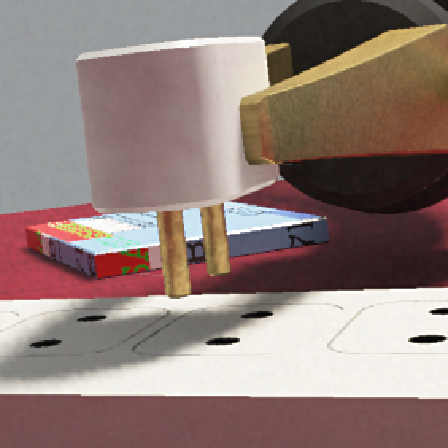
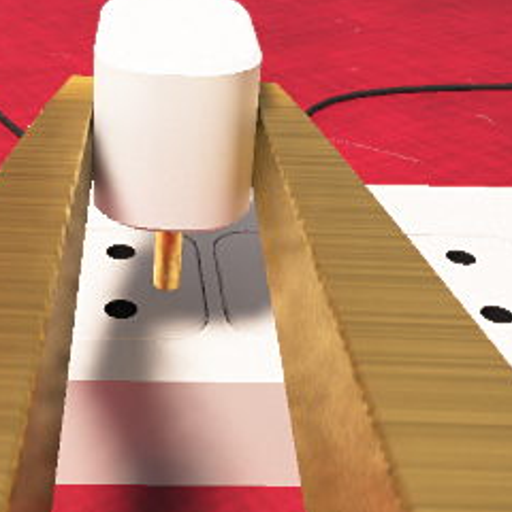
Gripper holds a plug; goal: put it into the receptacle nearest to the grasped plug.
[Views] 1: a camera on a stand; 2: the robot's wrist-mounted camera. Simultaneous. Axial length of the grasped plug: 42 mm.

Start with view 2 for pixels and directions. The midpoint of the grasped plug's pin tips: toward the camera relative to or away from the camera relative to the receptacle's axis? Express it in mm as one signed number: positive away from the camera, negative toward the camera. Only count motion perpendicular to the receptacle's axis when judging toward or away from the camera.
-3.0
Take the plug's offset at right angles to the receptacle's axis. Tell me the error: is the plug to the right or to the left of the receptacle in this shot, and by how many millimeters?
To the right, 7.8 millimeters
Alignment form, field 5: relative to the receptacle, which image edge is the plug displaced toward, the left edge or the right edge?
Right edge
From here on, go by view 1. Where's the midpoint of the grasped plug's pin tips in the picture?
x=199, y=285
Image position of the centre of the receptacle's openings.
x=240, y=327
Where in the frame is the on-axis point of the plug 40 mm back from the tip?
x=173, y=55
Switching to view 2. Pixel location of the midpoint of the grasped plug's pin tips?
x=166, y=255
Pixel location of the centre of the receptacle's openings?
x=120, y=278
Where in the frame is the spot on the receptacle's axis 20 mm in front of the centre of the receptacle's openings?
x=123, y=177
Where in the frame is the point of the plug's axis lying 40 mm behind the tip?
x=176, y=35
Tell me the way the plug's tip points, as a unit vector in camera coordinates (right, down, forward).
[-0.03, 0.94, 0.35]
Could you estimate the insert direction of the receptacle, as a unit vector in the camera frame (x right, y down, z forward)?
[-0.03, 0.94, 0.35]
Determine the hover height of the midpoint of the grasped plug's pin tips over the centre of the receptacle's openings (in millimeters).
6.8 mm
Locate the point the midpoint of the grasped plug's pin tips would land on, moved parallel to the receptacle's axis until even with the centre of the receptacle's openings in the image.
x=164, y=289
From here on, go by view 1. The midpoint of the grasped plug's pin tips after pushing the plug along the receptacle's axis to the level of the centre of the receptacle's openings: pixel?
x=204, y=323
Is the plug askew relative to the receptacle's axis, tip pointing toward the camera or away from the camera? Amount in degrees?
0°
